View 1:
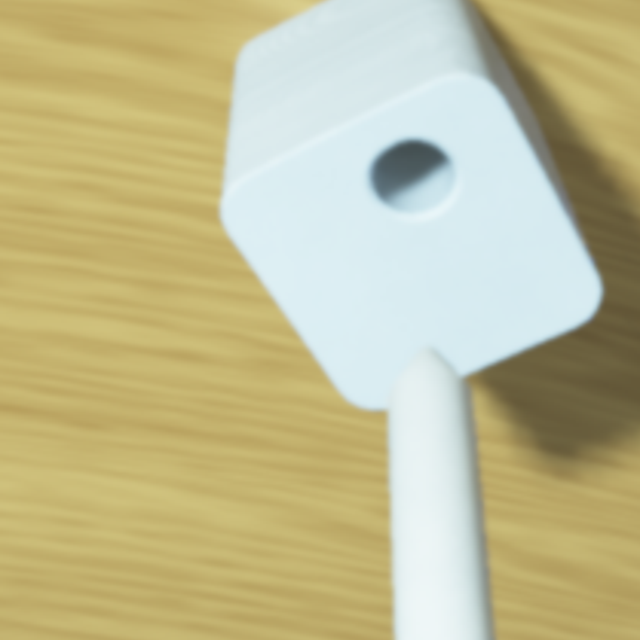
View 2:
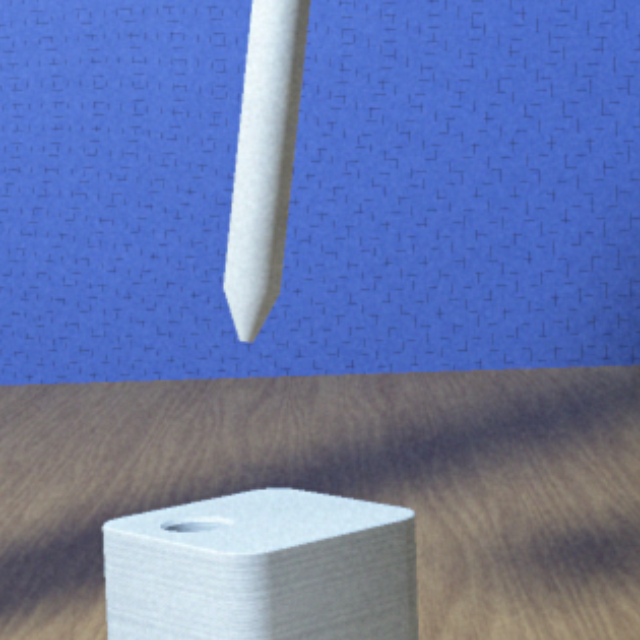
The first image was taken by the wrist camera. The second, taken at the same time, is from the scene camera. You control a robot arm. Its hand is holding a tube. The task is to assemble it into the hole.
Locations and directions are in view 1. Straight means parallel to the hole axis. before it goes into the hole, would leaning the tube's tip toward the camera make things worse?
yes

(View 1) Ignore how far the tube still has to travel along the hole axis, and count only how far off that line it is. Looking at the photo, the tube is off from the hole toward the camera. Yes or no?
No

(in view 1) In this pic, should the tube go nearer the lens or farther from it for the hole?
Nearer

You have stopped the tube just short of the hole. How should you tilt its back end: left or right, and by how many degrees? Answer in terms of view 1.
Right, 2.9°

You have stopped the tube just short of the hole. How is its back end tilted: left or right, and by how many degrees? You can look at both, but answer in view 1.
Left, 2.9°

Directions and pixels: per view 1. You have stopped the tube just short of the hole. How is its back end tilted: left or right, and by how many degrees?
Left, 2.9°

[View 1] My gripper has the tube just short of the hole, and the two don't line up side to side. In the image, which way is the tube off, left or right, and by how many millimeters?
Left, 2.1 mm

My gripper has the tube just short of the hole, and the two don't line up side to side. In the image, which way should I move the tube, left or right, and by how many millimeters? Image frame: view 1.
Right, 2.1 mm

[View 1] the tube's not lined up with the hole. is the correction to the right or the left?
to the right
